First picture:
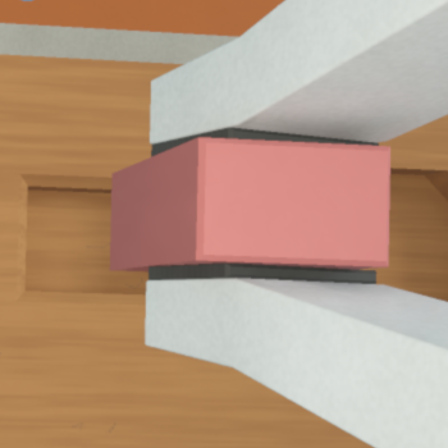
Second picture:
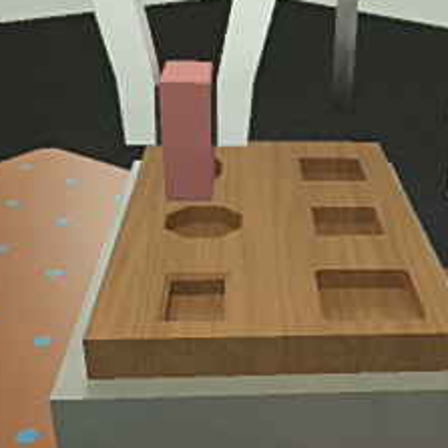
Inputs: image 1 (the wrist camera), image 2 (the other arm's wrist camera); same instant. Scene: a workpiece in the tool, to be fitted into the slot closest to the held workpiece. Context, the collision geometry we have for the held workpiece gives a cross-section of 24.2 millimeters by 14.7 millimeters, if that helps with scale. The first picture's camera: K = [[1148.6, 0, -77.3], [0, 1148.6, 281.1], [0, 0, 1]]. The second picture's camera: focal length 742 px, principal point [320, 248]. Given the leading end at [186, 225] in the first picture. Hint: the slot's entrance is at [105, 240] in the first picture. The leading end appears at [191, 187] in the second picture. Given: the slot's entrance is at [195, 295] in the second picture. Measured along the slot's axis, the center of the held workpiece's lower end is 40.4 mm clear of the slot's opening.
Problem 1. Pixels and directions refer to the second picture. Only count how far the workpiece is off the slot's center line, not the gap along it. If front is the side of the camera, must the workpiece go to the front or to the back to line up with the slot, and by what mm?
To the front, 2 mm.
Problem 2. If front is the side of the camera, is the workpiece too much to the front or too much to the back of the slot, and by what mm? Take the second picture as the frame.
Too much to the back, 2 mm.
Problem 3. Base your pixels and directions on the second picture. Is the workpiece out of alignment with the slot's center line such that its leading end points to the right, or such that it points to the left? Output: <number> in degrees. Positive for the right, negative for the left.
0
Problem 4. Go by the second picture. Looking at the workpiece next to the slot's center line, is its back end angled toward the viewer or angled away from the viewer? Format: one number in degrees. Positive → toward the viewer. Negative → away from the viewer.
0
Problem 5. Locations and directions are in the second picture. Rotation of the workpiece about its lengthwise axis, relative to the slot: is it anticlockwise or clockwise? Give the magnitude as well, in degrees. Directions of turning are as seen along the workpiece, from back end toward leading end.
0 degrees
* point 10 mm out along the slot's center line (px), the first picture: [120, 237]
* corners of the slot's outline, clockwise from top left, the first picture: [29, 184], [181, 191], [179, 295], [27, 290]
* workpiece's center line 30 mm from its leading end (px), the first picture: [267, 208]
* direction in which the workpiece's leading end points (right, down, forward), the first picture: [-0.12, 0.02, 0.99]
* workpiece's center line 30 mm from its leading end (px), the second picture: [187, 97]
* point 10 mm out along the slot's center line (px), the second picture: [194, 270]
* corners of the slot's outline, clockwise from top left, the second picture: [170, 275], [225, 274], [223, 317], [163, 318]
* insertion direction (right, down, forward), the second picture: [-0.04, 0.89, 0.46]
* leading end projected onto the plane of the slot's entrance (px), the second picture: [195, 293]
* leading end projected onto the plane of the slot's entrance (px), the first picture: [113, 240]
